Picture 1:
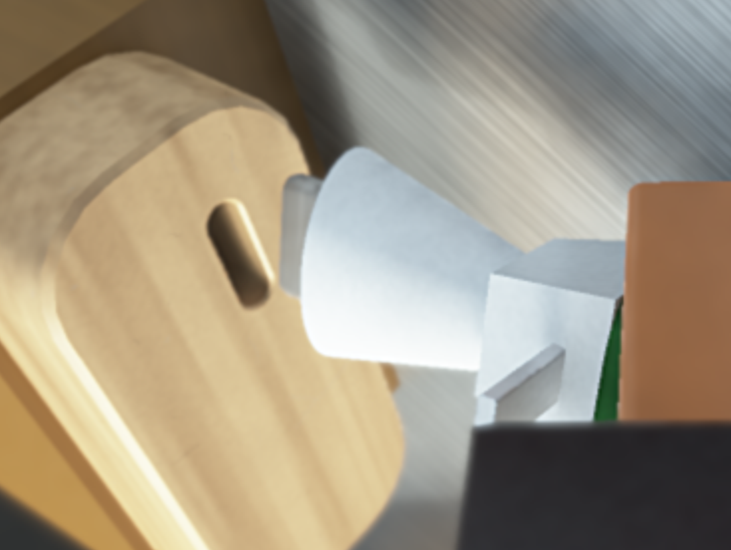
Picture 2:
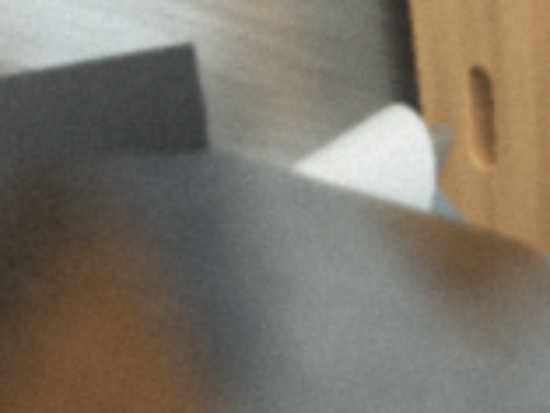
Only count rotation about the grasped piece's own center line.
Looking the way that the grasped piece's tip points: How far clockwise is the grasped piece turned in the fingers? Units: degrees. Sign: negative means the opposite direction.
27

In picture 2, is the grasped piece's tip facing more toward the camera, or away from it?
away
